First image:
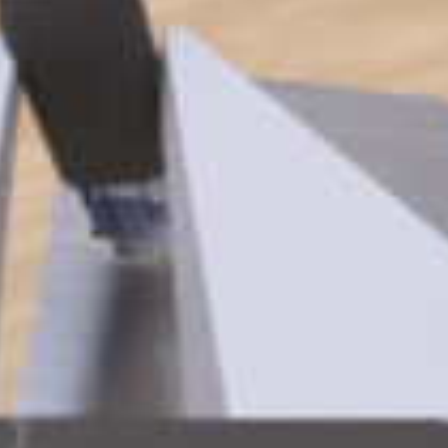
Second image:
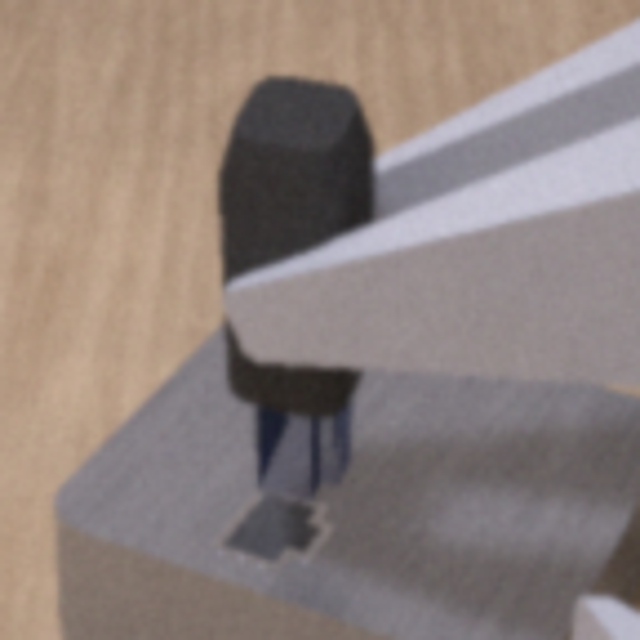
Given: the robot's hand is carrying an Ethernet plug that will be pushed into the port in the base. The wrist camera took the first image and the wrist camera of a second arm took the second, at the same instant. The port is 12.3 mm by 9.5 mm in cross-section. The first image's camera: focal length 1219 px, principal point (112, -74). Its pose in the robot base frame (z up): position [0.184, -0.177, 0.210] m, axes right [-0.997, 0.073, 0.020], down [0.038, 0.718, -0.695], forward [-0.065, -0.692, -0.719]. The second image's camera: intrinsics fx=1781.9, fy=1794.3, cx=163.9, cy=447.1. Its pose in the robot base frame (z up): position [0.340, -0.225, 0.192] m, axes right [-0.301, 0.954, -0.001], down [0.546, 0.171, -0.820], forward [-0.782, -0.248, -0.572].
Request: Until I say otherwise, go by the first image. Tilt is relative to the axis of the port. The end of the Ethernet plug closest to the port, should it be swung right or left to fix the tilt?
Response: It should be swung left.

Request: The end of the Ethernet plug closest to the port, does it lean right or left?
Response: It leans right.
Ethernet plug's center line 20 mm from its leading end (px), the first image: (107, 115)

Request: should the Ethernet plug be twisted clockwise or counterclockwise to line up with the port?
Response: clockwise
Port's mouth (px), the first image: (136, 220)

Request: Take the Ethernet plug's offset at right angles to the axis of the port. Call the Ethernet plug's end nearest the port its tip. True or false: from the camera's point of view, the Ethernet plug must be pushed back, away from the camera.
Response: True

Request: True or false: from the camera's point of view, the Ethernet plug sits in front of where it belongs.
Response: True

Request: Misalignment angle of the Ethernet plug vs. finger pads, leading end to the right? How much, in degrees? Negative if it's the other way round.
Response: 11.9
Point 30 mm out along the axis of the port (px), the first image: (144, 91)
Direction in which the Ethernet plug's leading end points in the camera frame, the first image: [0.19, 0.67, 0.72]
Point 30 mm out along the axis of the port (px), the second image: (279, 313)
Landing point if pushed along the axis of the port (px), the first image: (134, 242)
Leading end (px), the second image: (300, 463)
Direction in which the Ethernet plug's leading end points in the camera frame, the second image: [0.06, 0.69, 0.72]
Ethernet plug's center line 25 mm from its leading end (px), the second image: (298, 304)
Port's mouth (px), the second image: (270, 526)
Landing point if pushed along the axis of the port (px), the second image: (296, 535)
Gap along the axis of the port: 10.6 mm

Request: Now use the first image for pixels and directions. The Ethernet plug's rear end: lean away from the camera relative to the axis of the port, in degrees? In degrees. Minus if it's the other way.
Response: -1.7

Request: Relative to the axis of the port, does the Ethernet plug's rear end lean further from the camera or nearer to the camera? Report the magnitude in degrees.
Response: 1.7° nearer
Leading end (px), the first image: (136, 201)

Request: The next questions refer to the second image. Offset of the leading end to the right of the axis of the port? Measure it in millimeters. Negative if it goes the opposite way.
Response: 3.2

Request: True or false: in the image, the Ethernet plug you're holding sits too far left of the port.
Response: False

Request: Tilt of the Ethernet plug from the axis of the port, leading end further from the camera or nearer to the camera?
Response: Further

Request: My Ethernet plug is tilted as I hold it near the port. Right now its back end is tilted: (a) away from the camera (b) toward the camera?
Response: b
